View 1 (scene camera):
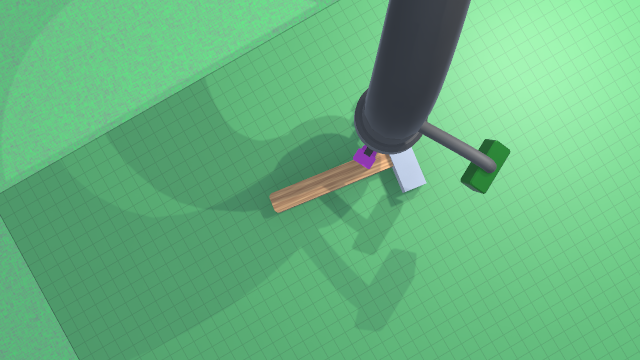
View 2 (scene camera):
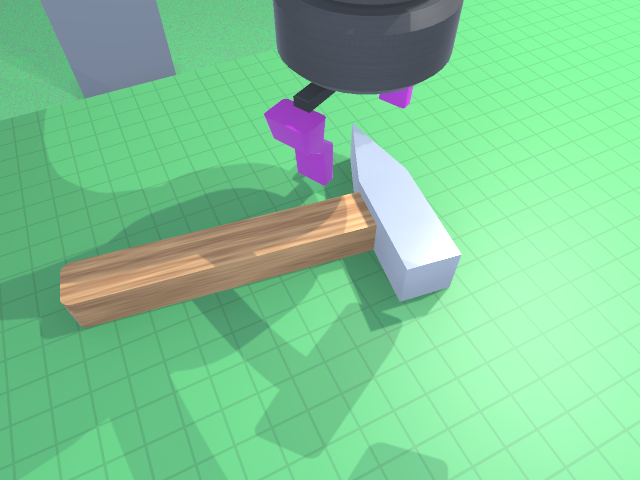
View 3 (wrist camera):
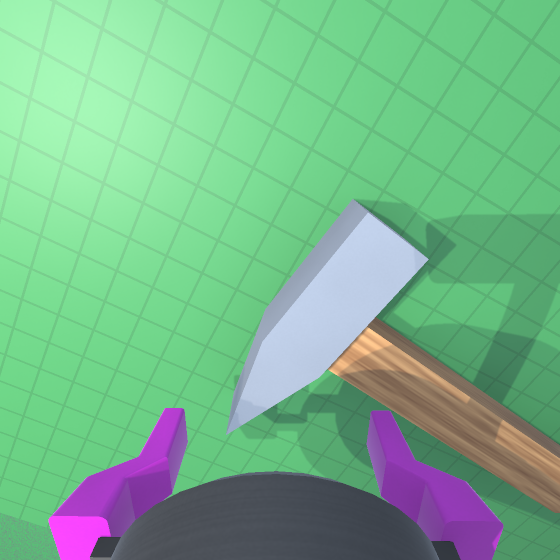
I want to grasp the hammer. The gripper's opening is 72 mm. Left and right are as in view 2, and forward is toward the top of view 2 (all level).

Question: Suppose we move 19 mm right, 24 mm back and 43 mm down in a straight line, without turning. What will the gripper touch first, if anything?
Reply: The hammer
